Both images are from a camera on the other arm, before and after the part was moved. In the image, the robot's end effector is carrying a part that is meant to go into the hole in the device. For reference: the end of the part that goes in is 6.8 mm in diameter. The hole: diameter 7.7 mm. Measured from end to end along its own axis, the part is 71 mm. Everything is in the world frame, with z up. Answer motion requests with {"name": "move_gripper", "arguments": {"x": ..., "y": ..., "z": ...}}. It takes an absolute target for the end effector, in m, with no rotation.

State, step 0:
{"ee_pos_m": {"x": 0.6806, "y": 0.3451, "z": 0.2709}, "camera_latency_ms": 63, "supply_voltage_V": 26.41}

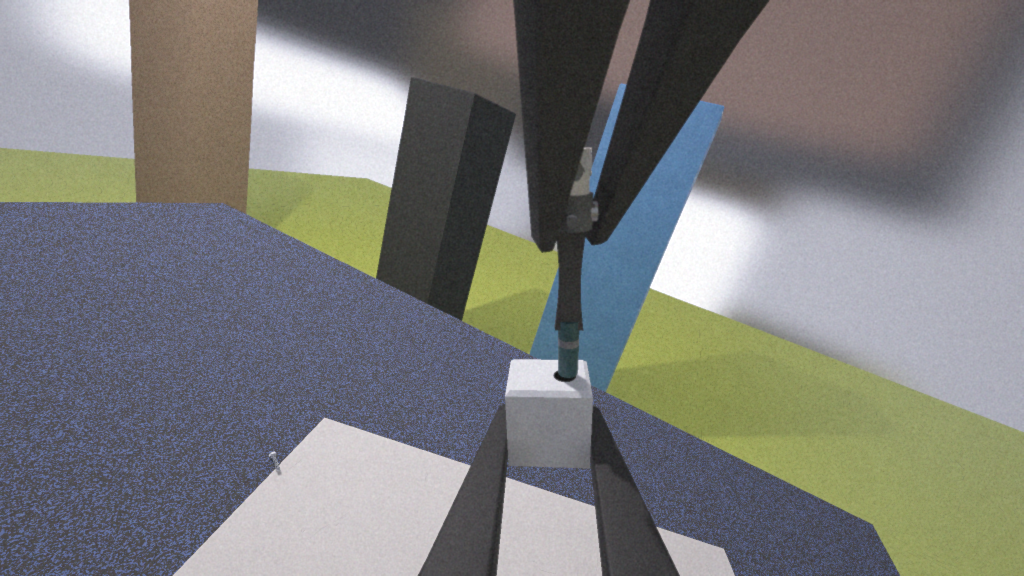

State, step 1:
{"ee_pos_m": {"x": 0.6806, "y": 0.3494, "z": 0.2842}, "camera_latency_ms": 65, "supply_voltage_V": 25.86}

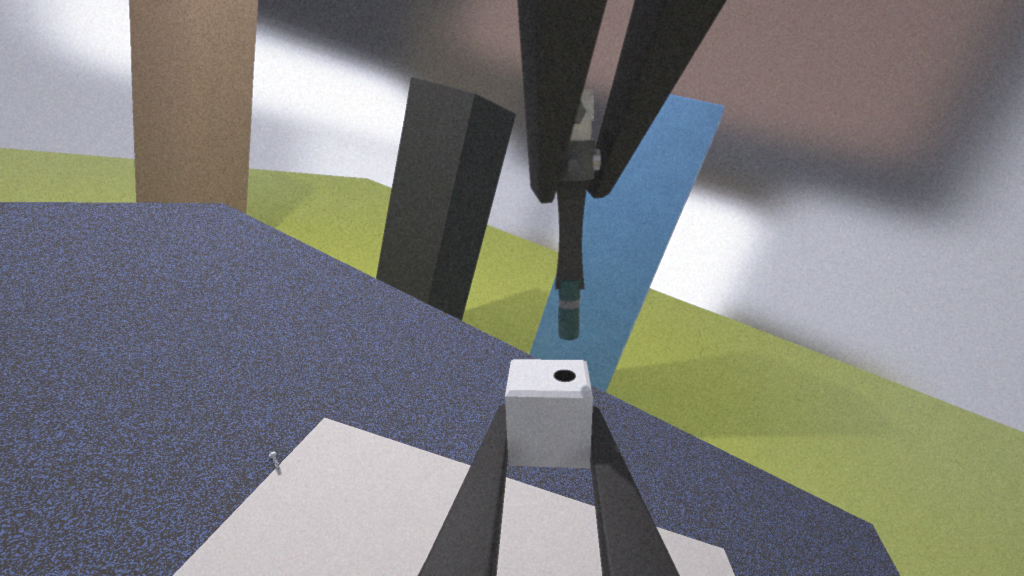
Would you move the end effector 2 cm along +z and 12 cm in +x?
{"name": "move_gripper", "arguments": {"x": 0.8006, "y": 0.3494, "z": 0.3042}}

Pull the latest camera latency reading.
65 ms
